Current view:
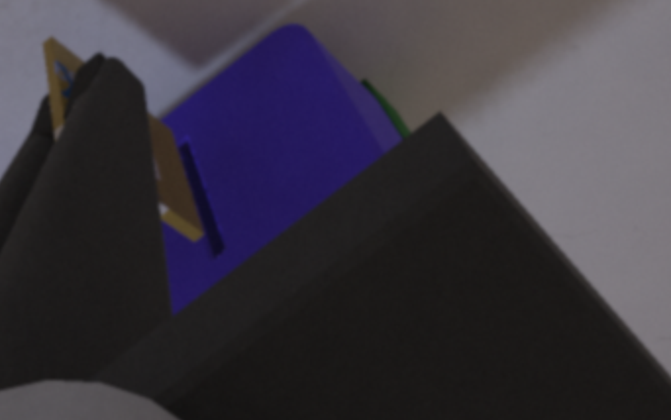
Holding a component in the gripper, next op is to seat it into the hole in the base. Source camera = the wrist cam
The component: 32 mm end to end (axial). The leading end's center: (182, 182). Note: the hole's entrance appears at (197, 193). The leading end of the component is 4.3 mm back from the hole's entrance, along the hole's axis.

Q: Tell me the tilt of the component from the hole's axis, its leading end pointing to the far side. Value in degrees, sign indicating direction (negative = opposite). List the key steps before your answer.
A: Leading end at (182, 182)
30 mm back along its center line: (61, 92)
If it were straight, that would be at (64, 96)
The difference has a component of 4.2 px to the far side
At about 3.63 px/mm, that's 4.2 / 3.63 = 1.2 mm
Its tail end leans asin(1.2 / 30) = 2° that way, so its leading end points to the near side
Answer: -2
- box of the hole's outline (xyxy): [175, 138, 223, 256]
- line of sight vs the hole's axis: 45 deg
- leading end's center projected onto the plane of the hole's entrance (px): (197, 193)
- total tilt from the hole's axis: 2 deg
